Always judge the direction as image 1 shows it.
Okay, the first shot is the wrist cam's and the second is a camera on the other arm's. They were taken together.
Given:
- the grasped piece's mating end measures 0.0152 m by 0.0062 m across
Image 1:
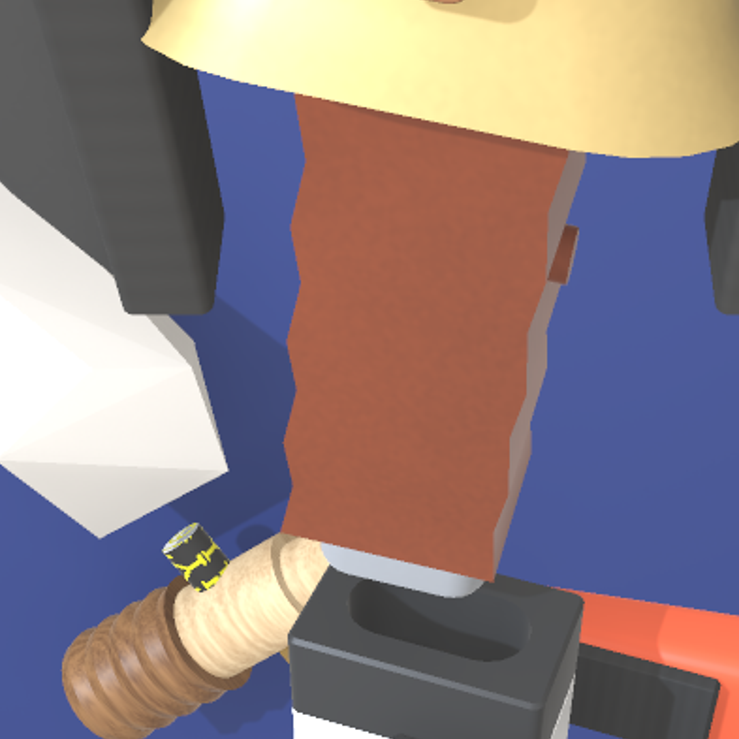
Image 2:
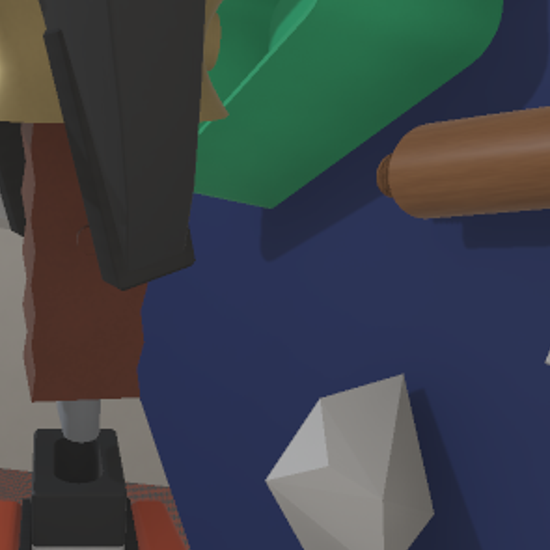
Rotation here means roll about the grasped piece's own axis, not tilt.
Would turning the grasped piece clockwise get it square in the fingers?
no
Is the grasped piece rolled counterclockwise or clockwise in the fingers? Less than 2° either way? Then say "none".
clockwise
